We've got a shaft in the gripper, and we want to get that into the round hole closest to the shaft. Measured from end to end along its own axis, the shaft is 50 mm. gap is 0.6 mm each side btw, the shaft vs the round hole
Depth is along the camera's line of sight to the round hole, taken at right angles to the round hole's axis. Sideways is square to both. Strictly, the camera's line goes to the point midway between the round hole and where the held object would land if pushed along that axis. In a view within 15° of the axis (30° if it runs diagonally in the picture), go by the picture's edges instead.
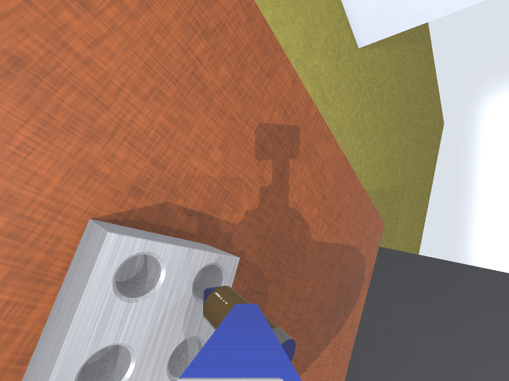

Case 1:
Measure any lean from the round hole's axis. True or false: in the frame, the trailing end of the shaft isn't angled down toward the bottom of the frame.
False

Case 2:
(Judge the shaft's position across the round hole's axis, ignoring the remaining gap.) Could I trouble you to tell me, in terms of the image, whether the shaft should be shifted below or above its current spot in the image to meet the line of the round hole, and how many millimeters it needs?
Above, 4.3 mm

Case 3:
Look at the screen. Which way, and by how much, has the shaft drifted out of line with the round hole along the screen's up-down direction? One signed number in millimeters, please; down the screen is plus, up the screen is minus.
+4.3 mm

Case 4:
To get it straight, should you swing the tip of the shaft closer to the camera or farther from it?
farther

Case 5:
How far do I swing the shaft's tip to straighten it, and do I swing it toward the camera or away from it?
7°, away from the camera

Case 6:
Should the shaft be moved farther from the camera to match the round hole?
Yes

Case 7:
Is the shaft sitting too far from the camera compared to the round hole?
No

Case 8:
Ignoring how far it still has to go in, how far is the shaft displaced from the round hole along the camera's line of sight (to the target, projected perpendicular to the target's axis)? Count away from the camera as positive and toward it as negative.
-3.0 mm
